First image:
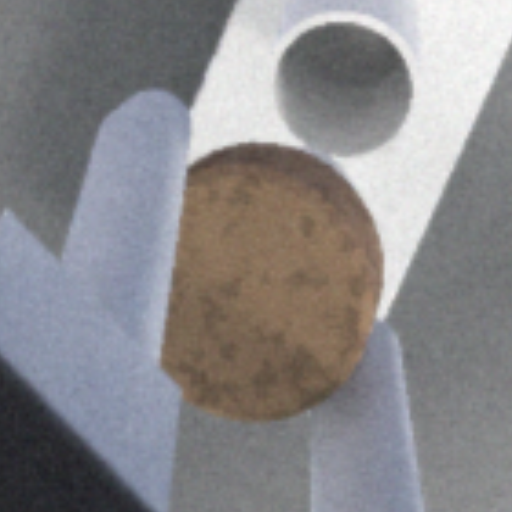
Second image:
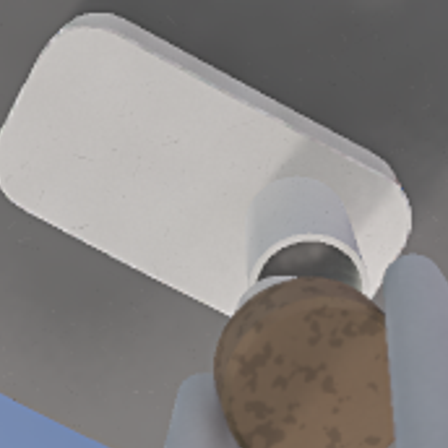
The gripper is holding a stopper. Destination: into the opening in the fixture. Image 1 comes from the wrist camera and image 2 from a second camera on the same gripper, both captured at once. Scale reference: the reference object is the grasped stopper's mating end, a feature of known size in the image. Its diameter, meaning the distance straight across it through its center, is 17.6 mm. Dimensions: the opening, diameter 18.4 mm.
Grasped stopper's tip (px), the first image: (299, 206)
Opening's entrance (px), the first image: (342, 89)
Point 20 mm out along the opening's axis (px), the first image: (335, 141)
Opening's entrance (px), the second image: (309, 291)
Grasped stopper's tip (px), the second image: (280, 320)
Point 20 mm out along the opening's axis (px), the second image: (318, 337)
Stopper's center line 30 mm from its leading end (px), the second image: (320, 389)
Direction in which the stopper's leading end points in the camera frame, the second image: [-0.17, -0.04, 0.98]
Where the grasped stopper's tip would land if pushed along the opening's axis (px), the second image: (273, 266)
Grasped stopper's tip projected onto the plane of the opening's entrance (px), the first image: (312, 136)
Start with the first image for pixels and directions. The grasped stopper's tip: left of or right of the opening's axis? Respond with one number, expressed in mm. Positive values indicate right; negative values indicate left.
-3
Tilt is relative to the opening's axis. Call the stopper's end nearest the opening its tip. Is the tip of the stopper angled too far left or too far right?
Too far right
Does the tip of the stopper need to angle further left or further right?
Further left
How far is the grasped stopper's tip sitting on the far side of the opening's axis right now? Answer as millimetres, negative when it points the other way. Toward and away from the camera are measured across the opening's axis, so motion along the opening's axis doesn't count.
+7
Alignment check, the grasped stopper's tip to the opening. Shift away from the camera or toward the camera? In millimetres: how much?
Toward, 7 mm
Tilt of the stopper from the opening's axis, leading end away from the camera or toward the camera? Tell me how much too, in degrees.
Away, 5°
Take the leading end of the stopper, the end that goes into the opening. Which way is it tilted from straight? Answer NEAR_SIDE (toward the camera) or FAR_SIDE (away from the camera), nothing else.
FAR_SIDE
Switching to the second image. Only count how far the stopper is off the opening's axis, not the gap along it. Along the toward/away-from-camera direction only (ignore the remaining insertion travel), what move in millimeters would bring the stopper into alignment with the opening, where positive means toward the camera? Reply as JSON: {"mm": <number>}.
{"mm": -6}
